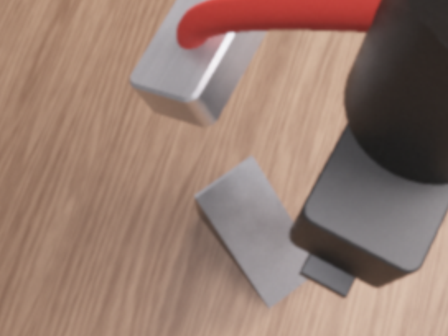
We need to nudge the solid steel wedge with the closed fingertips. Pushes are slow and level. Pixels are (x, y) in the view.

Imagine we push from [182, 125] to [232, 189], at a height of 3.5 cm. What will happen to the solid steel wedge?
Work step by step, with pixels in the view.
In the view, it goes mostly down.
The center of mass is at [249, 222]. Projected to the push's height, it's at [250, 215].
The push's line passes through the center of mass.
Pushing down, through the center of mass, slides it with almost no turn.
Answer: It slides along with almost no turn.
